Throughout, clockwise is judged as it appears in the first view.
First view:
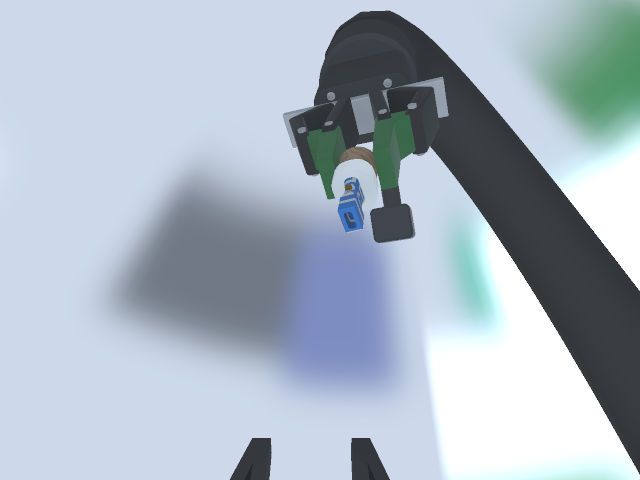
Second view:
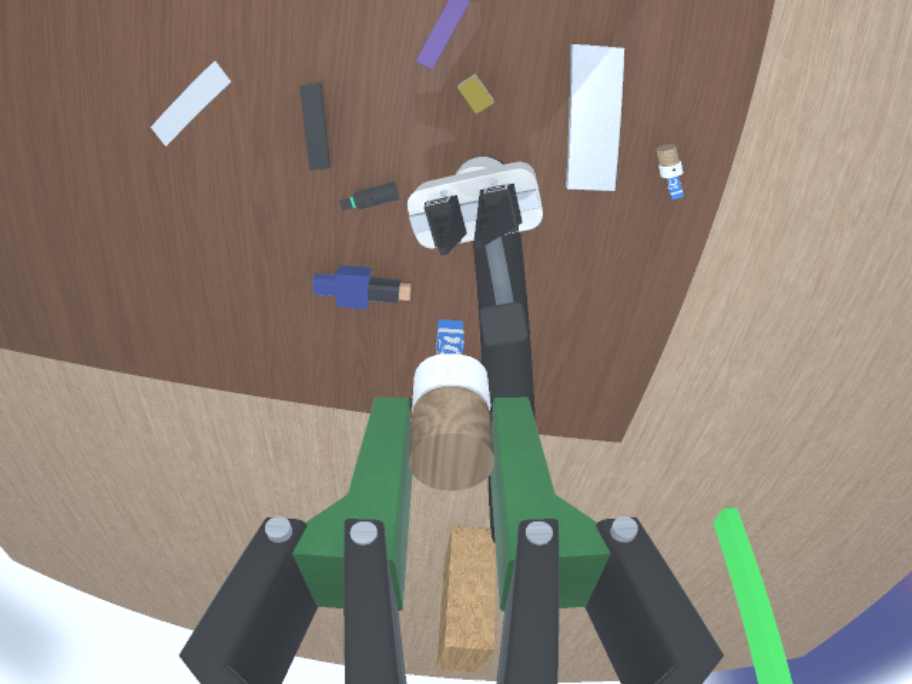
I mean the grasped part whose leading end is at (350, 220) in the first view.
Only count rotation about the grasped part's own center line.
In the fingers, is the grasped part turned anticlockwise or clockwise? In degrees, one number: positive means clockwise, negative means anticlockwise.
-5
